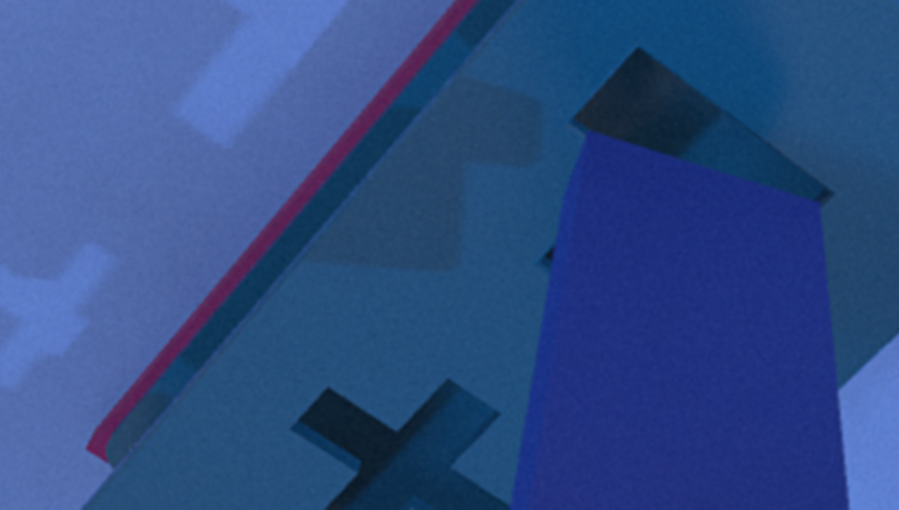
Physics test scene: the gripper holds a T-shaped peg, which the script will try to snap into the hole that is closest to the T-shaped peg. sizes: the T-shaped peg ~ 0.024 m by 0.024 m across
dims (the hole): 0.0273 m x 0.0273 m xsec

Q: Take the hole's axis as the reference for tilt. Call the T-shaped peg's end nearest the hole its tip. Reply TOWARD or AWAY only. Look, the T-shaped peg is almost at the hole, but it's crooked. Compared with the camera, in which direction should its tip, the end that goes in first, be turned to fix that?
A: AWAY
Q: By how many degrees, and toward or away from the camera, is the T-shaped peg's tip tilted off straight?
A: 5 degrees, toward the camera.
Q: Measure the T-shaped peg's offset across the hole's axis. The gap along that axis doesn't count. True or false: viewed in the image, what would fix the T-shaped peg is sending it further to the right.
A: False
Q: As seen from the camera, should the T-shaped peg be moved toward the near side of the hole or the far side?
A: far
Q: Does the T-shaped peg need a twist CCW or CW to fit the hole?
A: It needs a 21° twist CW.
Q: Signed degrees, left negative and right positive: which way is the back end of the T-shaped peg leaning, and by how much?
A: -4°
